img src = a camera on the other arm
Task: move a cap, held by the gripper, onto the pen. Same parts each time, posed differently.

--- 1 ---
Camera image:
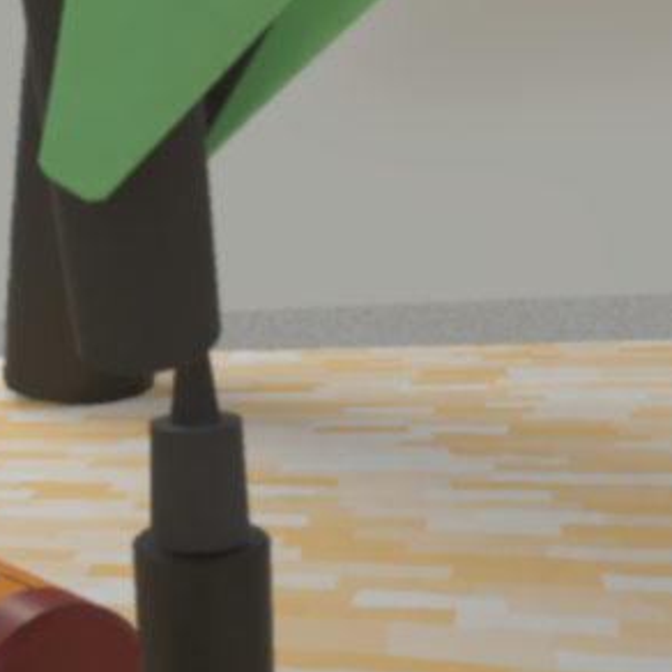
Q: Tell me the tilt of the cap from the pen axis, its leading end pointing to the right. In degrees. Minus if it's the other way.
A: 3

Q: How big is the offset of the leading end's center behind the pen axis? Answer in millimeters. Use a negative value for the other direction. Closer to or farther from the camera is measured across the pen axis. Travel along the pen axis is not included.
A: -13.6

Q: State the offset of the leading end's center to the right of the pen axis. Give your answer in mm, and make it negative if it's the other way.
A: -5.0

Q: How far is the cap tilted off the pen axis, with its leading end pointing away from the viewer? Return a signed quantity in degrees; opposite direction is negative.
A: 20
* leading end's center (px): (148, 338)

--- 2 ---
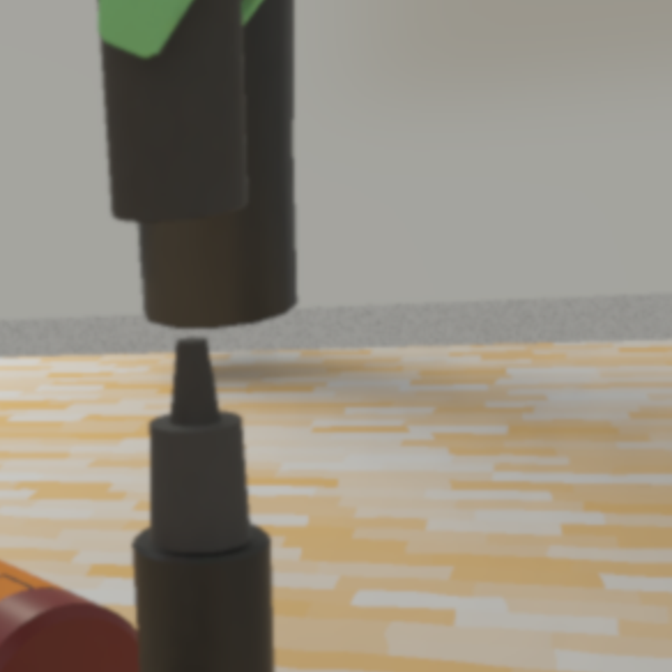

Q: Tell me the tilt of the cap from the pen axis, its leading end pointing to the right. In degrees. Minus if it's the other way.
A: 0

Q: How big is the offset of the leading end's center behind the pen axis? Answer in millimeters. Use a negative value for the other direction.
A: 3.2

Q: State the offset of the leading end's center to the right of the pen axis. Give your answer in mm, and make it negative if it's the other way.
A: -0.9

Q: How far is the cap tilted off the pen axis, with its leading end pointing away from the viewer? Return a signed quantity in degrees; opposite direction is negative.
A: 5
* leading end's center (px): (178, 210)

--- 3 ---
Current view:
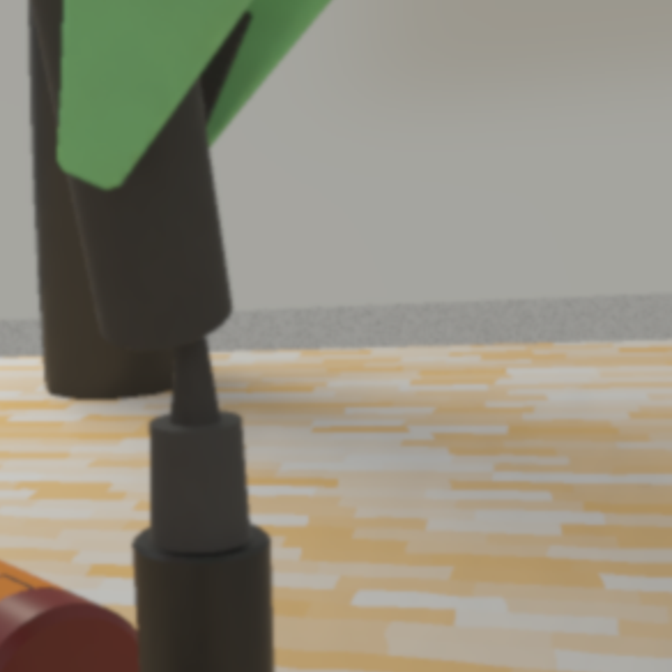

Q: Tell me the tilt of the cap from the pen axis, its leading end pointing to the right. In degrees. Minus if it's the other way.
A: 6

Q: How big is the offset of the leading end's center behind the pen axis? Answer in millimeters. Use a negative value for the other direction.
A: 0.9

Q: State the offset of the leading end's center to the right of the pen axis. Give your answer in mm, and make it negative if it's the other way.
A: -3.0

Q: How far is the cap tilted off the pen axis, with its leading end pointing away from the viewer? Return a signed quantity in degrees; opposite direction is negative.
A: 17
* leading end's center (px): (166, 319)

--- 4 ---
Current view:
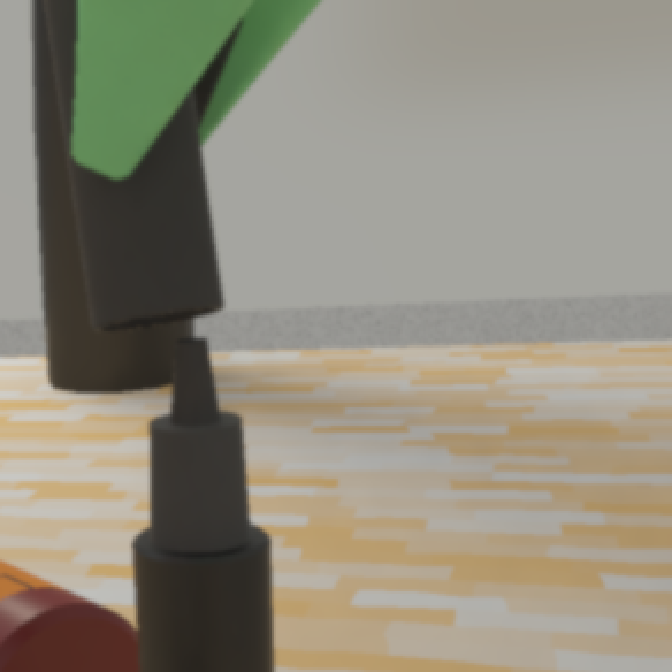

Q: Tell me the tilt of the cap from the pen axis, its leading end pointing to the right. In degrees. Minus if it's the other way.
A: 5

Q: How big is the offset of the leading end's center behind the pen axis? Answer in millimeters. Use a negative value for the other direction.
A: 1.1

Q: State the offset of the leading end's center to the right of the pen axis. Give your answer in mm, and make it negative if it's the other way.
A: -4.0

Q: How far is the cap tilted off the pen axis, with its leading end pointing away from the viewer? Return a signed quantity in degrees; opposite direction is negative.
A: -14
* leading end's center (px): (158, 320)

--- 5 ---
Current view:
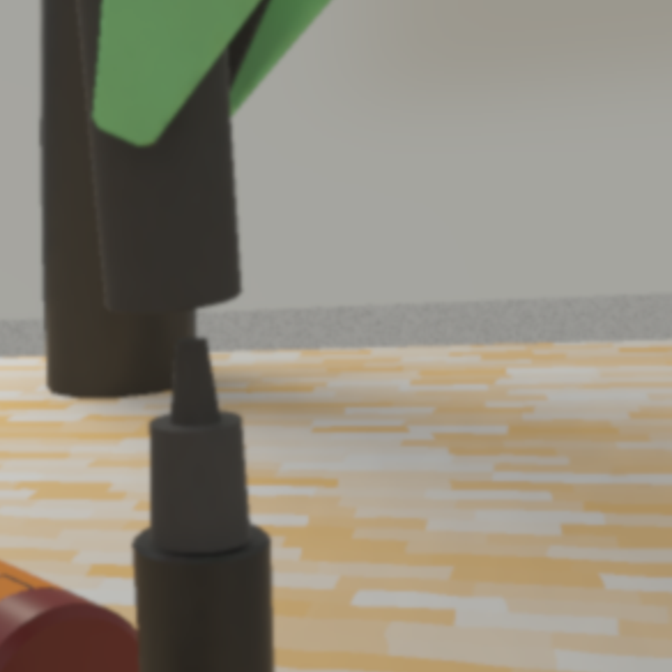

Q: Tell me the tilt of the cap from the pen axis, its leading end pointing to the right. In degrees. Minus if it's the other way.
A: 2

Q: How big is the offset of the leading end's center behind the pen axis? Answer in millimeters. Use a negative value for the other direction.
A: -1.2

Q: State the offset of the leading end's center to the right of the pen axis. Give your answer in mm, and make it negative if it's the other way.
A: -2.0

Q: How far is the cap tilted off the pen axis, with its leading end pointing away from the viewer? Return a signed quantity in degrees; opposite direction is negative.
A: 2
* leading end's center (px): (173, 300)

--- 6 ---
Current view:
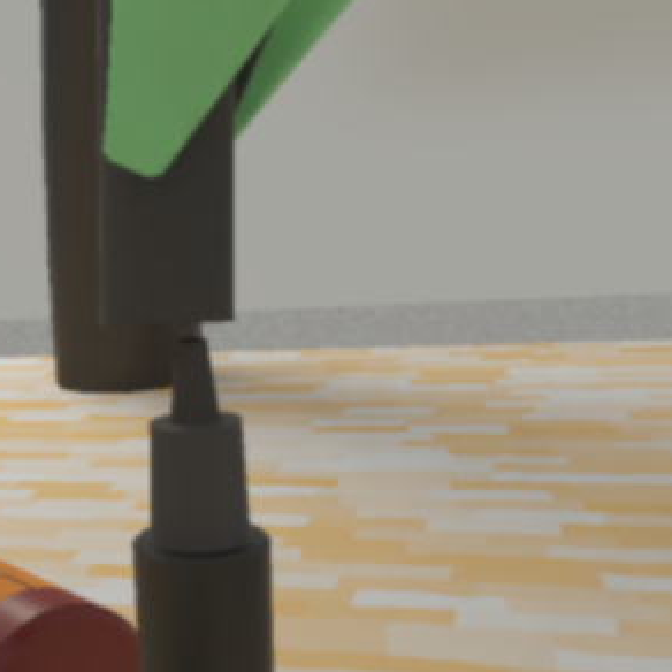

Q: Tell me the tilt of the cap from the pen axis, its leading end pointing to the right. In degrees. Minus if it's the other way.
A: -2

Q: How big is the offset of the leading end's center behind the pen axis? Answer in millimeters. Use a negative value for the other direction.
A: 0.8

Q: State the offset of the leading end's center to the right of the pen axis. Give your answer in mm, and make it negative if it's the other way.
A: -2.9

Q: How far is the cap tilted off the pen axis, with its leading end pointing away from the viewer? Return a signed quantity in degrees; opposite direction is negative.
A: -10
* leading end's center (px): (166, 324)

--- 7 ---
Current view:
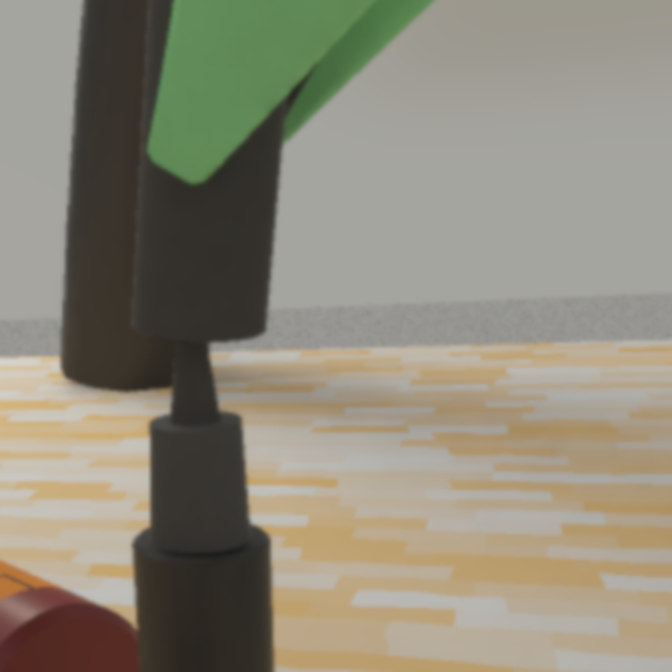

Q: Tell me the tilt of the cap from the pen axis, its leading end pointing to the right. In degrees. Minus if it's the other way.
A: -6

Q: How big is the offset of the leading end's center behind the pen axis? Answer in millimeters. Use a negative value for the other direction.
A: 1.3

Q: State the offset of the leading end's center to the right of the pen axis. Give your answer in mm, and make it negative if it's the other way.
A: 0.8

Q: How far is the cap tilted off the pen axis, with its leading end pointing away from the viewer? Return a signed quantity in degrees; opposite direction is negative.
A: 2
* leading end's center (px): (198, 329)

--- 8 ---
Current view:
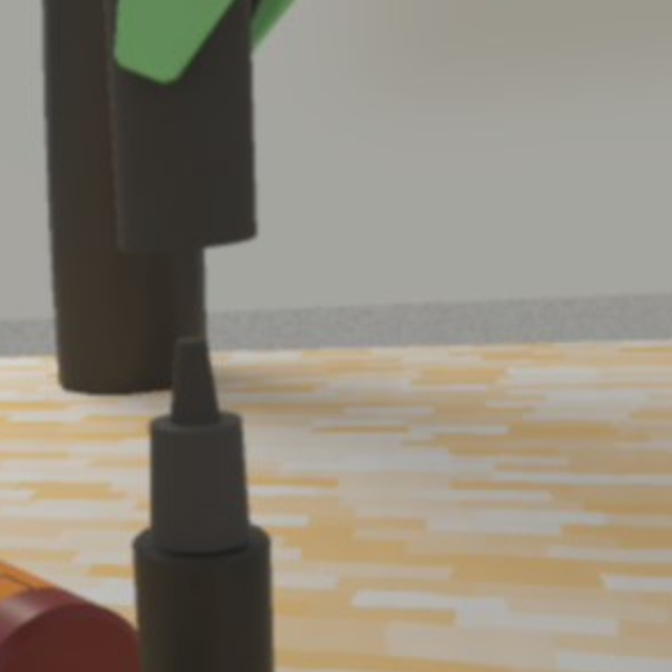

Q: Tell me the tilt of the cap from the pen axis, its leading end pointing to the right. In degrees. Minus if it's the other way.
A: 0

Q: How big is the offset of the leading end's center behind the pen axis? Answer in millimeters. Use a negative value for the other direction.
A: 0.0

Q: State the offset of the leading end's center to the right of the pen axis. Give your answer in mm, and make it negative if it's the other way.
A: 0.0

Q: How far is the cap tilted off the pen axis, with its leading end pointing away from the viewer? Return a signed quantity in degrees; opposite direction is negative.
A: 0
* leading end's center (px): (187, 243)
